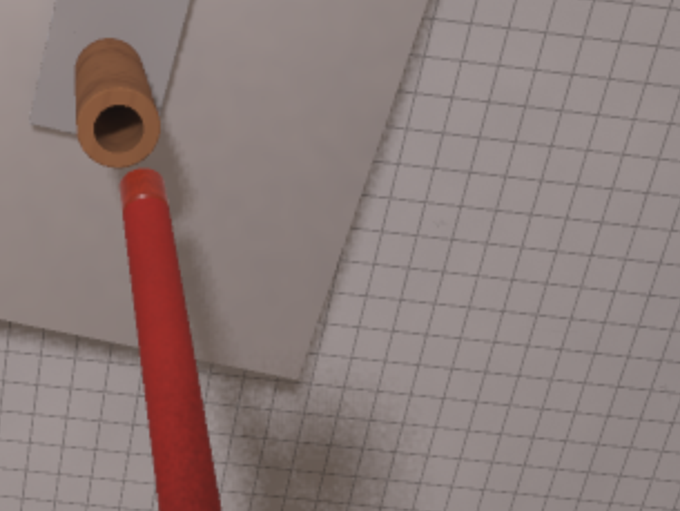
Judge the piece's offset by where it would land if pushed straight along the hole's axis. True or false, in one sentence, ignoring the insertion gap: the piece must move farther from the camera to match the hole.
False, it must not move farther from the camera.
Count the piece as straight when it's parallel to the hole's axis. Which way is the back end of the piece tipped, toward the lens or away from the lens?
Away from the lens
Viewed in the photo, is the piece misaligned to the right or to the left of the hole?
Right
